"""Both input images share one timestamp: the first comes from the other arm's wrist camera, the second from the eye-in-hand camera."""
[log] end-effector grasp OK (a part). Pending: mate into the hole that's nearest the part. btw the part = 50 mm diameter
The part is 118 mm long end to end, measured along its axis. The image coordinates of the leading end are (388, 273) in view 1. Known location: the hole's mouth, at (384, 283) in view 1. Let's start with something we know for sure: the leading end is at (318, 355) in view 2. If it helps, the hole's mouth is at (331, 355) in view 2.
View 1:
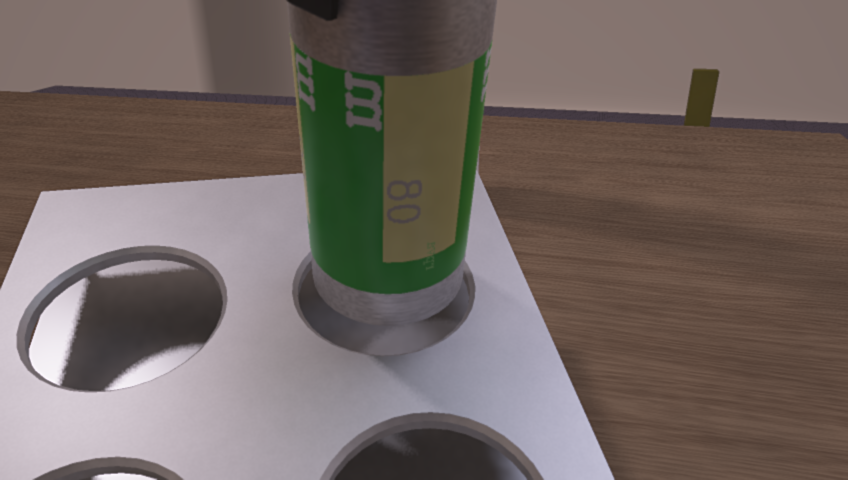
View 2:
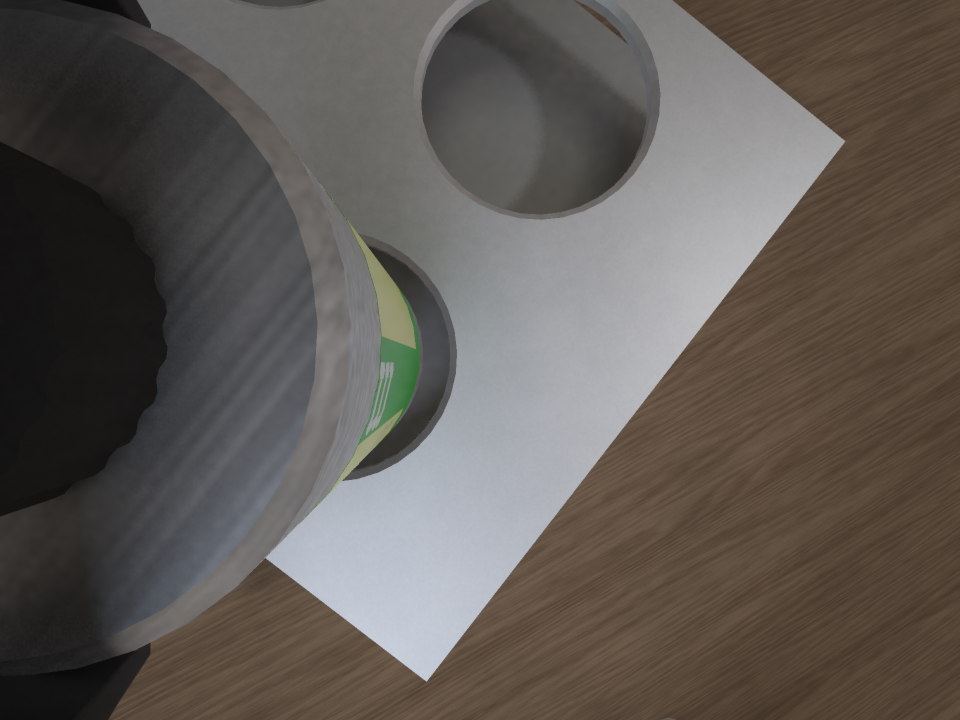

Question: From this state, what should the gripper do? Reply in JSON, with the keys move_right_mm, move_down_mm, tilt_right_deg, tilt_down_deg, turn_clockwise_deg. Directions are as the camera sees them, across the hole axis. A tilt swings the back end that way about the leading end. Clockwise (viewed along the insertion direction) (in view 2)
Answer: {"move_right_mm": 1.7, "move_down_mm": 0.1, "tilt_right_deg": 0, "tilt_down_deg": 0, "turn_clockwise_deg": 0}
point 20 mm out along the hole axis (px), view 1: (385, 240)
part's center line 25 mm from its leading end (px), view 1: (389, 215)
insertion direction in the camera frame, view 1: [-0.05, 0.75, 0.66]
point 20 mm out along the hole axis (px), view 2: (312, 354)
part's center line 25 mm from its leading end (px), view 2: (291, 353)
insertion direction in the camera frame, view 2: [-0.04, 0.00, 1.00]
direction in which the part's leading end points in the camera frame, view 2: [-0.04, 0.01, 1.00]
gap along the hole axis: 6.2 mm
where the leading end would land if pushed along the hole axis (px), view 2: (324, 355)
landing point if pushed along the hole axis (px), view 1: (388, 286)
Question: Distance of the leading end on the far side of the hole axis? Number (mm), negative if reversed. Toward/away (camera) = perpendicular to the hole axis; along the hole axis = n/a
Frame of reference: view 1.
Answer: -1.2
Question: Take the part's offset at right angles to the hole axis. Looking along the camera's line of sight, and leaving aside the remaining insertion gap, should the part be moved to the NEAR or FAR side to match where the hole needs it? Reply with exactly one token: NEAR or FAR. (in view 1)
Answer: FAR
